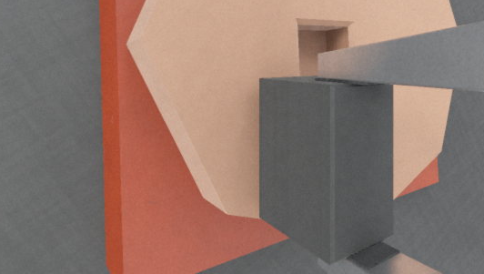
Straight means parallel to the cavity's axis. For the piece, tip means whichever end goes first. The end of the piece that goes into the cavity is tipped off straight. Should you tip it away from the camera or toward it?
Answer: away
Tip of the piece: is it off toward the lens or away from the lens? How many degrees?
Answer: Toward the lens, 2°
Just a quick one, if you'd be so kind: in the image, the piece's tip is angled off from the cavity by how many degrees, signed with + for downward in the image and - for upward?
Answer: -3°
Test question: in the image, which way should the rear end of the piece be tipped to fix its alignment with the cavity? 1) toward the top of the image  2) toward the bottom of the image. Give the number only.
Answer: 1
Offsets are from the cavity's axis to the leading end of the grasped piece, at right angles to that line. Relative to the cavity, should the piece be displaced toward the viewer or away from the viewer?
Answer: Away from the viewer
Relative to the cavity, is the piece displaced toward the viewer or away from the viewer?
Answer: Toward the viewer
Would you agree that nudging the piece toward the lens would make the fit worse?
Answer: Yes
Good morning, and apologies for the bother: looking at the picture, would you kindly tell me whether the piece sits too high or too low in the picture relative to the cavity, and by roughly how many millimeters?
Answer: Too low, by 22 mm
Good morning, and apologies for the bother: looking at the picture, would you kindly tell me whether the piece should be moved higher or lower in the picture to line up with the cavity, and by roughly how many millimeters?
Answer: Higher, by 22 mm
